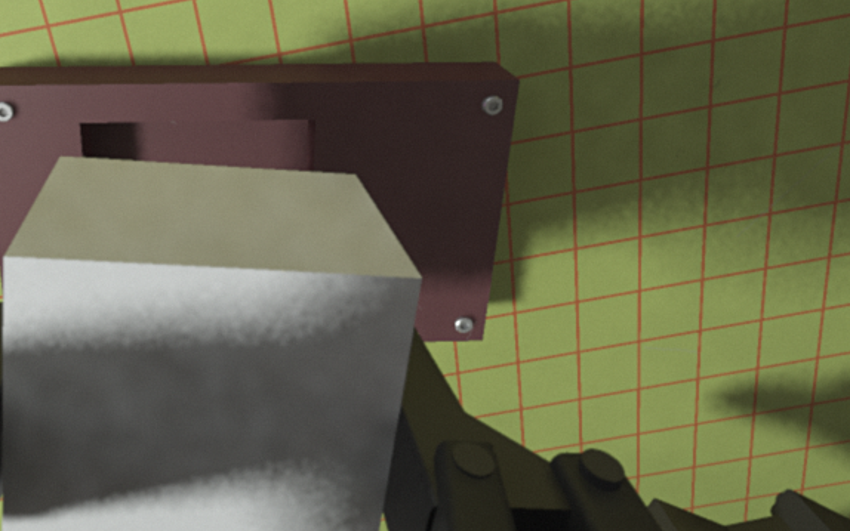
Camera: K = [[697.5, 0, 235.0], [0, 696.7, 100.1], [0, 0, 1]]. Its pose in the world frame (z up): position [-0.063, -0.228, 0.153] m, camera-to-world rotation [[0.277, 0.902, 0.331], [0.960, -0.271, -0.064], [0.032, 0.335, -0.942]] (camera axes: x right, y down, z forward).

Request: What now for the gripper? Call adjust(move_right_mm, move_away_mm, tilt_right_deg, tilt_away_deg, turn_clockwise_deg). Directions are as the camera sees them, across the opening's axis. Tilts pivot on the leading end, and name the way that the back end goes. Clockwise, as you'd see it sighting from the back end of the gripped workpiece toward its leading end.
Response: adjust(-0.3, 5.6, -1, 5, -5)
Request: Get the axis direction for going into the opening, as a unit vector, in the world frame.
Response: [0.00, 0.00, -1.00]
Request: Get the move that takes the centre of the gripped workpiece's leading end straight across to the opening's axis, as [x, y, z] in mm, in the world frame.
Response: [5.2, -2.0, 0.0]
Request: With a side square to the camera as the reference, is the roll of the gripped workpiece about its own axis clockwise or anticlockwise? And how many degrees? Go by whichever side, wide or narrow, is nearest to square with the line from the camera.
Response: 5° clockwise
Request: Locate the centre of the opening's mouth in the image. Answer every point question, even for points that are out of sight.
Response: [200, 225]
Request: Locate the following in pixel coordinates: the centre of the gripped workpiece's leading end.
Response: [199, 298]
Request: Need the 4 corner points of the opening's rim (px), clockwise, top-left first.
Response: [79, 122], [315, 119], [307, 316], [95, 320]
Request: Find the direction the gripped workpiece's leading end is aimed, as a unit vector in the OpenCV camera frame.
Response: [-0.06, -0.25, 0.97]
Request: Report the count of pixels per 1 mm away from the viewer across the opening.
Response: 3.9
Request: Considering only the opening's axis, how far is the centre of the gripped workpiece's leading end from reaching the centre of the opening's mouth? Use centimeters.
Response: 3.5 cm
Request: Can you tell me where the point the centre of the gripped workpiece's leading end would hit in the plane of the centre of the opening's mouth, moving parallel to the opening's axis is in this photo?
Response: [202, 203]
